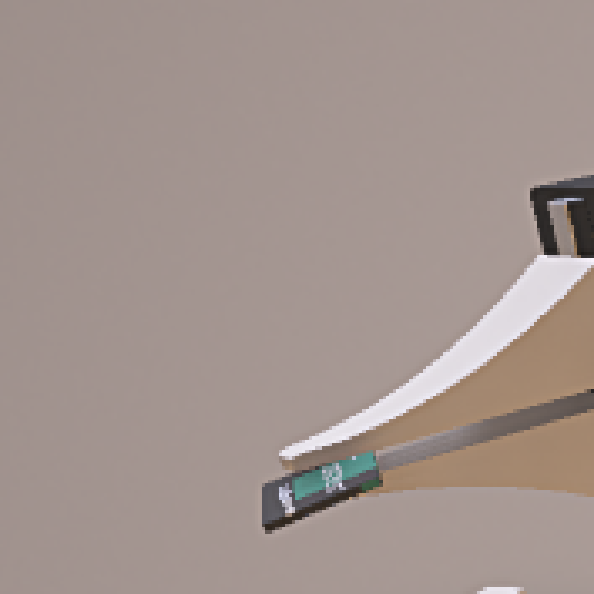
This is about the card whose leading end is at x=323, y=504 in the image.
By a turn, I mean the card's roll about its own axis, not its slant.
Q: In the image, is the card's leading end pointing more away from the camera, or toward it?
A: toward
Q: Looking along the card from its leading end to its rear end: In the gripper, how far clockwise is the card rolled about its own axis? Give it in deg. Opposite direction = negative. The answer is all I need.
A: -10.5
